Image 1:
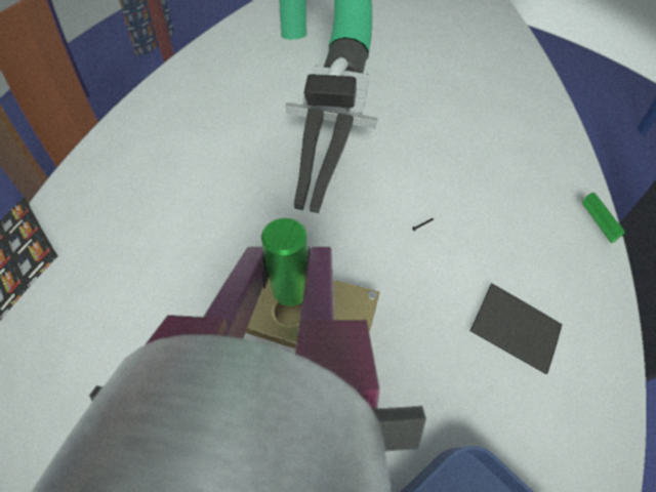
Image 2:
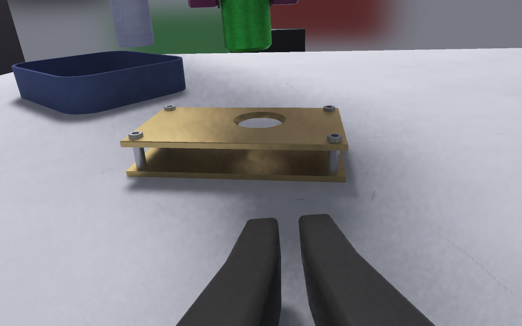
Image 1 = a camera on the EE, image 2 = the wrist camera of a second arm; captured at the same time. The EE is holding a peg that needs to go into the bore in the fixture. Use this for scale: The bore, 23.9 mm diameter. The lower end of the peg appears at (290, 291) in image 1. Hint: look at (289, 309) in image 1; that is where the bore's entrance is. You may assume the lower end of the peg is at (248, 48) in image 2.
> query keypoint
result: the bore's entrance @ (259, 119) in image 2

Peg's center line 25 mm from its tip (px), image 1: (288, 271)
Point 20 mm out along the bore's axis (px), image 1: (287, 298)
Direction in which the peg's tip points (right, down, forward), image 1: [-0.04, 0.56, 0.83]
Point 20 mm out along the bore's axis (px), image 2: (258, 81)
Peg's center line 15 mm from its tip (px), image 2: (246, 15)
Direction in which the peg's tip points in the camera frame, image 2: [0.07, 0.90, 0.42]
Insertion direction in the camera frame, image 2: [0.03, 0.91, 0.42]
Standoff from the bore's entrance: 35.7 mm
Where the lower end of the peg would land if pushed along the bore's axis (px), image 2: (251, 118)
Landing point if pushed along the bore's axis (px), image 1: (295, 312)
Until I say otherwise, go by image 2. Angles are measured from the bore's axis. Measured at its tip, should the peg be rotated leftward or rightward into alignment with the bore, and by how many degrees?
Leftward, 2°
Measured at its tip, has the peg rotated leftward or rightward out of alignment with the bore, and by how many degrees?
Rightward, 2°
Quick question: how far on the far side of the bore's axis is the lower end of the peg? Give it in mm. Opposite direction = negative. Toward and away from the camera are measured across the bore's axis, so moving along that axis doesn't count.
+1.5
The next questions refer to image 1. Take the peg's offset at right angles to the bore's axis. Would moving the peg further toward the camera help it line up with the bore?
No
